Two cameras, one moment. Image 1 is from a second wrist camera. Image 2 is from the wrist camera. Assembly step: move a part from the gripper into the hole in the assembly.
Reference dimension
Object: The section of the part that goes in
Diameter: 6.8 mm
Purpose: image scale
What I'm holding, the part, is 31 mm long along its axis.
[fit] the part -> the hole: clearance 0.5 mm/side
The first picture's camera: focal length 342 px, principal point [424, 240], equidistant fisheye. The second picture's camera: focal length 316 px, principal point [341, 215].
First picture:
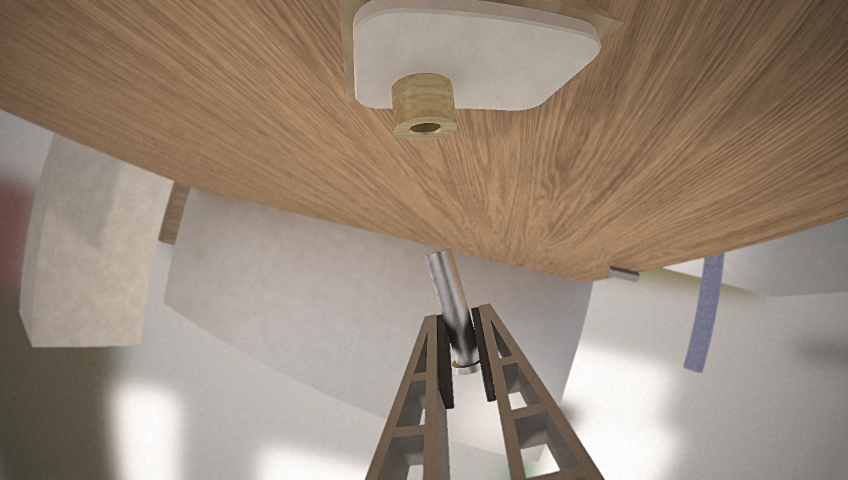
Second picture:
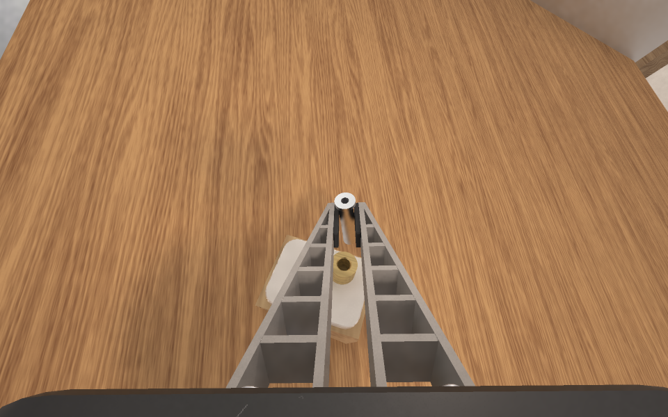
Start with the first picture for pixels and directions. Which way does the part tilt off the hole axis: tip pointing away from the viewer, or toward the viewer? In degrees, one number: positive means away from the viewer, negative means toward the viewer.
-3
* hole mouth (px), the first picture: [425, 129]
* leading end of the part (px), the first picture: [438, 251]
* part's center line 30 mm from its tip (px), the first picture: [469, 362]
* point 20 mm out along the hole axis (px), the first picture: [432, 204]
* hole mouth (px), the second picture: [344, 264]
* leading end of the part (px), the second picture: [349, 238]
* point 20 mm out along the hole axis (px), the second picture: [348, 249]
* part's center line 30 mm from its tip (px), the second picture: [345, 202]
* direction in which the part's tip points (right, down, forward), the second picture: [0.09, 0.59, 0.80]
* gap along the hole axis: 31.8 mm
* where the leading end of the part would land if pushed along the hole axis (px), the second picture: [343, 264]
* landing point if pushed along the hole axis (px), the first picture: [427, 129]
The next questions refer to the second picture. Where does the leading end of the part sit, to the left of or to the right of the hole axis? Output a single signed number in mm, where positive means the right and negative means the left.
-0.4
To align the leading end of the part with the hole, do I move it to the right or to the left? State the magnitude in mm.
right, 0.4 mm
